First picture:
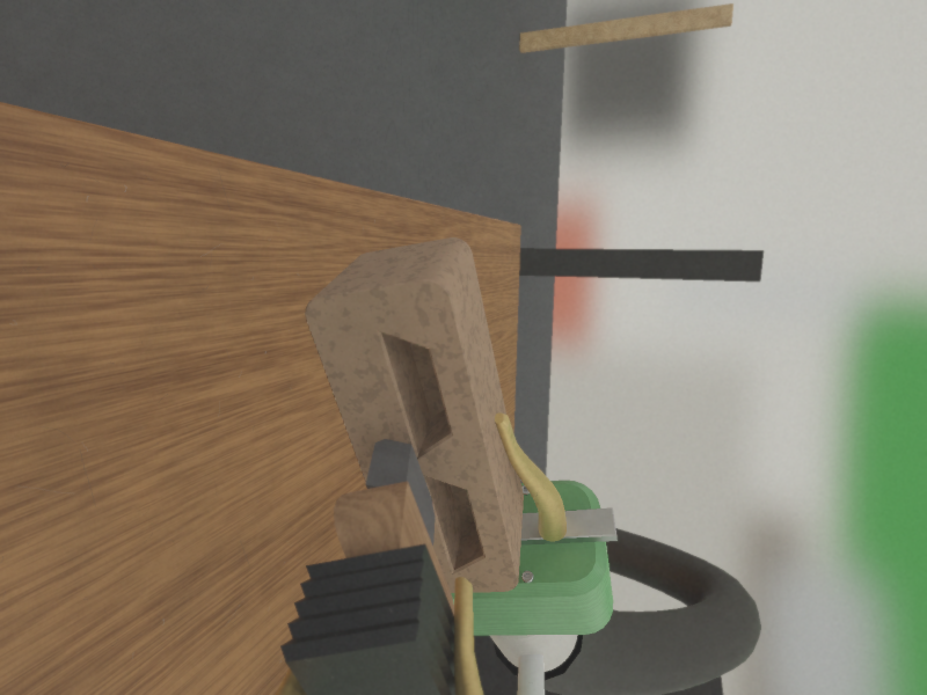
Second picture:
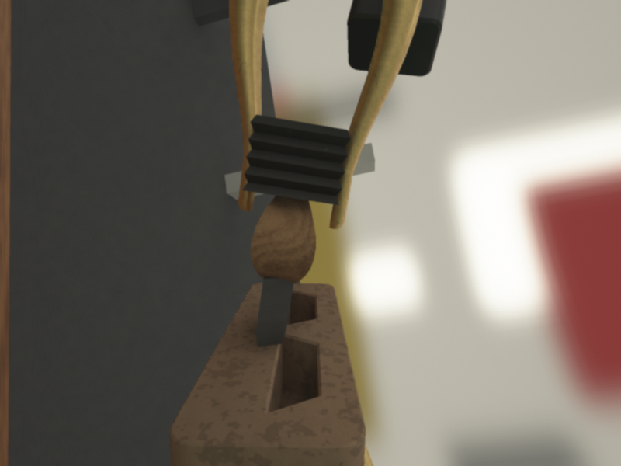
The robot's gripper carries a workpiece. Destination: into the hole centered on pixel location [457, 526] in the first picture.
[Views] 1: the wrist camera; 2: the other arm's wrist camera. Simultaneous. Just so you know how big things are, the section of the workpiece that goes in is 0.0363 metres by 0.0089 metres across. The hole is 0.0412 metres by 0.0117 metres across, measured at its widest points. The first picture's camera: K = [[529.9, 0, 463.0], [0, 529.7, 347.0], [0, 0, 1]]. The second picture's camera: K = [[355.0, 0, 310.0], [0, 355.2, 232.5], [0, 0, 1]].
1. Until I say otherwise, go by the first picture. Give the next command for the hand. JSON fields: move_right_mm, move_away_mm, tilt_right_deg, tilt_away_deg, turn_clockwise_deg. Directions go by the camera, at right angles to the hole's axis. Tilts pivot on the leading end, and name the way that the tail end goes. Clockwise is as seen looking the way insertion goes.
{"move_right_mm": 18.5, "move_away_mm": 17.1, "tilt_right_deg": -8, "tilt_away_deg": 1, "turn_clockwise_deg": 2}
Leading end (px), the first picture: x=410, y=473
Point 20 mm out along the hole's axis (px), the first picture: x=446, y=577
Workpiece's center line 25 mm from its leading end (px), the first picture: x=402, y=537
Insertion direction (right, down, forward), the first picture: [0.14, -0.44, 0.88]
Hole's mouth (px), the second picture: x=297, y=365
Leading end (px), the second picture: x=272, y=327
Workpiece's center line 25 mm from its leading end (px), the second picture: x=282, y=258
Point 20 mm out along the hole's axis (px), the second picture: x=297, y=297
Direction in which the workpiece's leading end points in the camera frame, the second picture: [-0.16, 0.97, 0.18]
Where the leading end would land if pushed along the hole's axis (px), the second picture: x=272, y=330
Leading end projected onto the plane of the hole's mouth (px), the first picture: x=411, y=471
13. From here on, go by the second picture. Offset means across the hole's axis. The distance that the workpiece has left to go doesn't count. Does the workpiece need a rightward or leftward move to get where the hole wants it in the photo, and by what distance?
Rightward, 7.6 mm
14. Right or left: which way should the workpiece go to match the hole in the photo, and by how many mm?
Right, 7.6 mm
